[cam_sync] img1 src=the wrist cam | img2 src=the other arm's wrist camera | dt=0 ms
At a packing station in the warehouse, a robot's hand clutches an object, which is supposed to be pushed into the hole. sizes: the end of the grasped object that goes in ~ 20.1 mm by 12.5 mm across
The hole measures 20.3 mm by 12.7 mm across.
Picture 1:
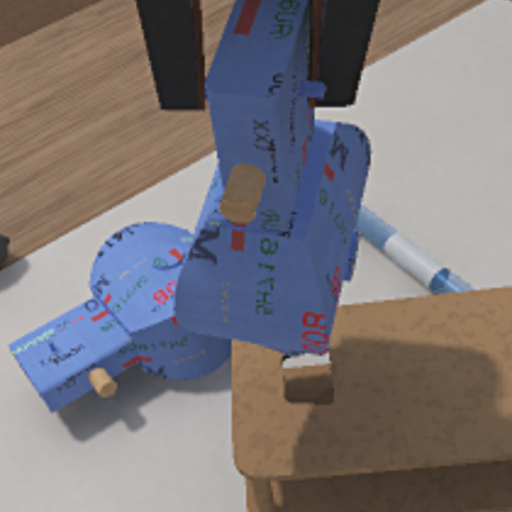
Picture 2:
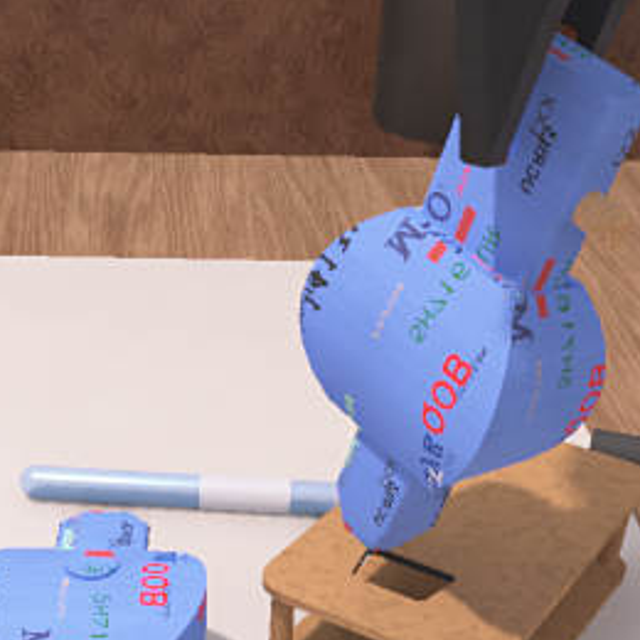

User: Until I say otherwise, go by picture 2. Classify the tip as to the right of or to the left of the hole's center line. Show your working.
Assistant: Tip at [368, 534], hole at [399, 574]
Gap along the axis ≈ 9.7 mm
Pushed straight in, it lands at [363, 574]
Its miss has a component of 36.4 px left
Scale that way ≈ 4.88 px/mm
Offset = 36.4 / 4.88 = 7.5 mm
So: left
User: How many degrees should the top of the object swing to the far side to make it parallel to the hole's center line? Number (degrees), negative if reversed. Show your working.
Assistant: If it were straight, the object would be seen about 58° from end-on
It's seen about 55° from end-on
Its top leans 58 - 55 = 3° to the near side, so its tip points to the far side
So: 3
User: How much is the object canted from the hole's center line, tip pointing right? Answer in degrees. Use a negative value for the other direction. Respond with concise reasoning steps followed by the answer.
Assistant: Tip at [368, 534]
50 mm back along its center line: [462, 312]
If it were straight, that would be at [396, 290]
The difference has a component of 68.2 px right
At about 5.78 px/mm, that's 68.2 / 5.78 = 11.8 mm
Its top leans asin(11.8 / 50) = 14° that way, so its tip points left
So: -14
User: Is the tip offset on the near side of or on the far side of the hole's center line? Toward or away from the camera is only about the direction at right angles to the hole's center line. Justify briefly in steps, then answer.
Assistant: Picture 2: tip at [368, 534], hole at [399, 574]
Picture 1: tip at [285, 335], hole at [307, 375]
Let g be the gap along the axis, d the offset away from picture 2's camera, and s the offset to the right in picture 2
s ≈ -7.5 mm
In picture 2 it looks 7.2 mm out along the axis: 0.83 g + 0.55 d + 0.01 s = 7.2
In picture 1 it looks -4.3 mm across the axis (right is positive): 0.92 d + 0.4 s = -4.3
Solving: g = 9.7 mm, d = -1.4 mm
So: near side
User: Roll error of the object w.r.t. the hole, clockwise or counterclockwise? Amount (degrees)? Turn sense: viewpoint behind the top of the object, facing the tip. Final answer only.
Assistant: 17° clockwise
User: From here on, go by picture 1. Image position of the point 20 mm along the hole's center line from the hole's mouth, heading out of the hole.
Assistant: [301, 323]
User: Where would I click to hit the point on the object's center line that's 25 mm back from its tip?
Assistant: [281, 282]
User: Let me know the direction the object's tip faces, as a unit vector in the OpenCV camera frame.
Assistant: [0.10, 0.45, 0.89]
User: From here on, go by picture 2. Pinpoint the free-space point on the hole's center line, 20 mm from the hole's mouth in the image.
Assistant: [411, 489]
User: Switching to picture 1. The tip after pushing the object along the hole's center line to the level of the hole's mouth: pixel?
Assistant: [289, 359]
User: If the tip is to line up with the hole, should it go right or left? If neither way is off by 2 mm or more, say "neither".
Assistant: right
